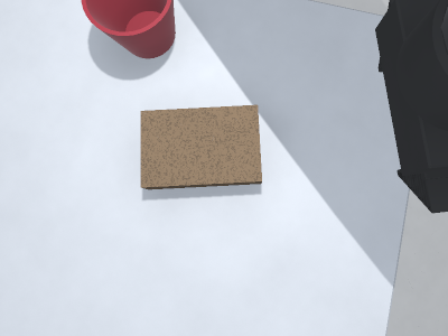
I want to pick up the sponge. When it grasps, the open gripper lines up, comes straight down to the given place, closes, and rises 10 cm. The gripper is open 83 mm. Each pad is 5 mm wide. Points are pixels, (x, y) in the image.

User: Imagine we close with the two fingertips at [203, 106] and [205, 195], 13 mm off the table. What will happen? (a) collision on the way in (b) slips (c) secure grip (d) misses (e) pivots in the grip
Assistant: c
